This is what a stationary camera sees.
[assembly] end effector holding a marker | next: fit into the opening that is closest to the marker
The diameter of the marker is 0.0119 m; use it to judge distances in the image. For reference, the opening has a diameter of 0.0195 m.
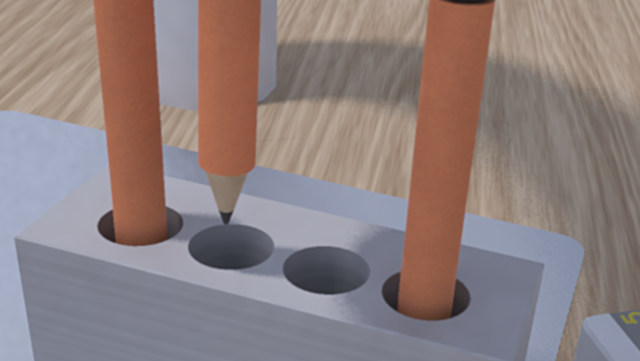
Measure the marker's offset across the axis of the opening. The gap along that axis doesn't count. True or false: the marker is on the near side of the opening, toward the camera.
True
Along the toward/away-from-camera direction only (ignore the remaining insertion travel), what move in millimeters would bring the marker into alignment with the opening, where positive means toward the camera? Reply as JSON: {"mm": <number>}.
{"mm": -4.5}
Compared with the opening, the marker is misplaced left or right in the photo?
Left
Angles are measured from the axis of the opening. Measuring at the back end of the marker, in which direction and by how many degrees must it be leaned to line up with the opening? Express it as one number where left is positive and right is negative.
+2°
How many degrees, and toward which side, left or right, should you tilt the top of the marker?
2 degrees, left
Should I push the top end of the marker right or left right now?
Left
